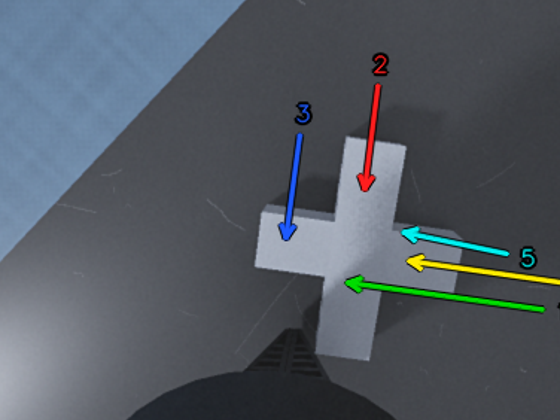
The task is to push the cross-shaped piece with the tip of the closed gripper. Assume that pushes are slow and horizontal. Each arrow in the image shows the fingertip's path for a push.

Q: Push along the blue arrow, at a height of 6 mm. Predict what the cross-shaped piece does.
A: It slides, and turns counterclockwise by about 25° (seen from above).

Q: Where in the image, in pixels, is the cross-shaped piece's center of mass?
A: [357, 248]

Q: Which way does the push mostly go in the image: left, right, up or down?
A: down
